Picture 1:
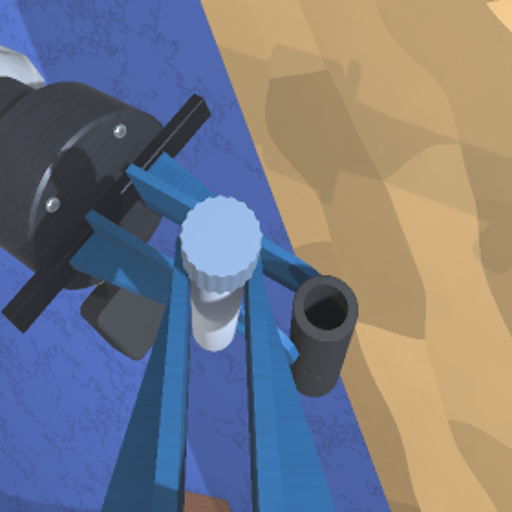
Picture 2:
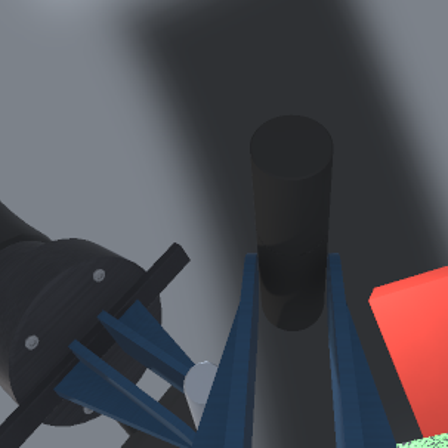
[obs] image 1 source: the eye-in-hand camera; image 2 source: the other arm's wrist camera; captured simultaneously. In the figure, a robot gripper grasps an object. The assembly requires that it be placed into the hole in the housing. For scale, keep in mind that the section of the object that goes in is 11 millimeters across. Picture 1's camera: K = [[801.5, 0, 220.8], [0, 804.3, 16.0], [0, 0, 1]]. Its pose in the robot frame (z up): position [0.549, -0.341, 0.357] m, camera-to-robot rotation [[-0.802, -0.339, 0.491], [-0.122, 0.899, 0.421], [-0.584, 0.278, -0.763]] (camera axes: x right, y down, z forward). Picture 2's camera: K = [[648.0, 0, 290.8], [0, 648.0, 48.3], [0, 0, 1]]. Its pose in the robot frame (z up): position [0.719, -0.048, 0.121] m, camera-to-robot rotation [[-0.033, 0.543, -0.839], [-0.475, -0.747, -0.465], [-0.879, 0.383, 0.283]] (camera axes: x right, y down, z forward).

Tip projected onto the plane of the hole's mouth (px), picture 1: [214, 334]
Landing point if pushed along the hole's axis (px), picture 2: [202, 374]
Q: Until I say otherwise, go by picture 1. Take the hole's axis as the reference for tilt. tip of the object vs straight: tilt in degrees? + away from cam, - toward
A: +5°
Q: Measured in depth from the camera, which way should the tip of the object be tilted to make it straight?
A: Toward the camera
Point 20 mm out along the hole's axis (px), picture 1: [330, 282]
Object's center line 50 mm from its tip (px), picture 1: [217, 283]
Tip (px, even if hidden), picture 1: [213, 328]
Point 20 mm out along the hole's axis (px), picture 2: [293, 332]
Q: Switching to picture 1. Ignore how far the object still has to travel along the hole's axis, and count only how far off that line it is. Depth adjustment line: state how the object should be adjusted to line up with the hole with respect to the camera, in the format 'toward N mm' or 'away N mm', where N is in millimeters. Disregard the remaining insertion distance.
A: away 8.8 mm
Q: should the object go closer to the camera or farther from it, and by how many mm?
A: farther from the camera, 8.8 mm
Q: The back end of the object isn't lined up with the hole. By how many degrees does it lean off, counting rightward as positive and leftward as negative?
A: +4°
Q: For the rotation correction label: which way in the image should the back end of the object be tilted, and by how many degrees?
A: Left, 4°
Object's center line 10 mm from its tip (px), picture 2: [206, 393]
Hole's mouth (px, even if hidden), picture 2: [292, 300]
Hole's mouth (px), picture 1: [325, 307]
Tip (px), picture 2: [204, 382]
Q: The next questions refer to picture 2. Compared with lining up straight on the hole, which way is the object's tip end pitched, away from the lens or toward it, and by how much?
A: Toward the lens, 6°
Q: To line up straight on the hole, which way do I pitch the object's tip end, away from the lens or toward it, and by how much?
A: Away from the lens, 6°
